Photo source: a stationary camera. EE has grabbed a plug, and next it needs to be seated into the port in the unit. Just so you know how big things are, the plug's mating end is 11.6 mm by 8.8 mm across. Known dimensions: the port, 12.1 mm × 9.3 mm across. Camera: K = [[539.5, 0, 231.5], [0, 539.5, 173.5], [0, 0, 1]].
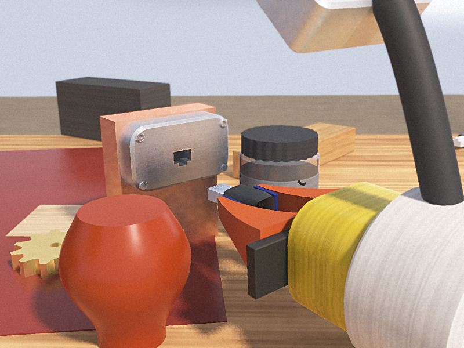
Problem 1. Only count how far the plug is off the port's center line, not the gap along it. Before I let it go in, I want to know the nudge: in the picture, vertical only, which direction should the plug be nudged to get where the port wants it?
Up
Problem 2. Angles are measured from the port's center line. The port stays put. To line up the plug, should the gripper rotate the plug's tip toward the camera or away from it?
Rotate the tip 7° away from the camera.
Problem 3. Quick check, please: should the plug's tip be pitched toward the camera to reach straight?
No
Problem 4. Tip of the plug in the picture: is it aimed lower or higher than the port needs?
lower
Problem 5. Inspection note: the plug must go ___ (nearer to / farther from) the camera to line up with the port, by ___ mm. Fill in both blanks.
Nearer to, 10 mm
